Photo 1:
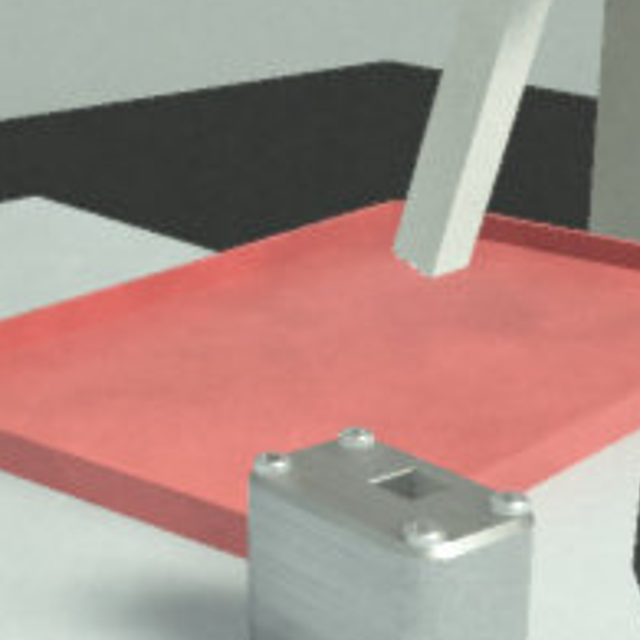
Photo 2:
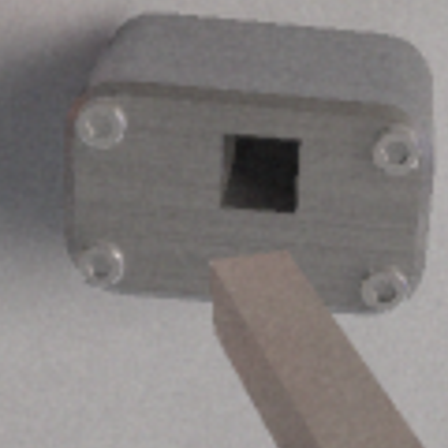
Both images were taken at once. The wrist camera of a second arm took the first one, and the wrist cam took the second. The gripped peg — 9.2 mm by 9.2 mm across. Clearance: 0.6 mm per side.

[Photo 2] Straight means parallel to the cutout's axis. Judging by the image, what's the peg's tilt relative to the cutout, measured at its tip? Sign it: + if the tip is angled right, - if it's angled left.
-19°
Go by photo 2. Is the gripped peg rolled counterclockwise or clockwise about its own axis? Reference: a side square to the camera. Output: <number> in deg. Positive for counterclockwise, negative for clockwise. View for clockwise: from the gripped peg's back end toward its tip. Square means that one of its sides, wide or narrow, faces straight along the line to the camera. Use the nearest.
-26
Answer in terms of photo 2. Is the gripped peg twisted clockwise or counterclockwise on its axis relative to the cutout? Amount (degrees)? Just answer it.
Counterclockwise, 5°
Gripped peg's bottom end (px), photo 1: [428, 261]
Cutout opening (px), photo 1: [412, 483]
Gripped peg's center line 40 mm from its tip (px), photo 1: [494, 40]
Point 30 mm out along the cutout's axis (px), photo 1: [417, 321]
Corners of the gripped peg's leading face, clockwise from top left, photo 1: [396, 255], [427, 244], [461, 268], [430, 278]
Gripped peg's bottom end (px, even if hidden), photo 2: [249, 289]
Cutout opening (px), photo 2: [259, 174]
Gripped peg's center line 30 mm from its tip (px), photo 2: [319, 404]
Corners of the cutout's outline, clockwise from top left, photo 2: [222, 134], [299, 141], [295, 214], [219, 207]
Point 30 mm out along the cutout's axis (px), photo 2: [239, 254]
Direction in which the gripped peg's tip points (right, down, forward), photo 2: [-0.33, -0.48, 0.81]
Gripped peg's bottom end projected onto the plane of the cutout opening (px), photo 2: [274, 175]
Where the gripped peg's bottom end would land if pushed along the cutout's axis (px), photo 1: [421, 487]
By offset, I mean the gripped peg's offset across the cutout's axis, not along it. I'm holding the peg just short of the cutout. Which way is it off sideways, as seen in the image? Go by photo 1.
Right.
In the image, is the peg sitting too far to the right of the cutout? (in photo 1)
Yes
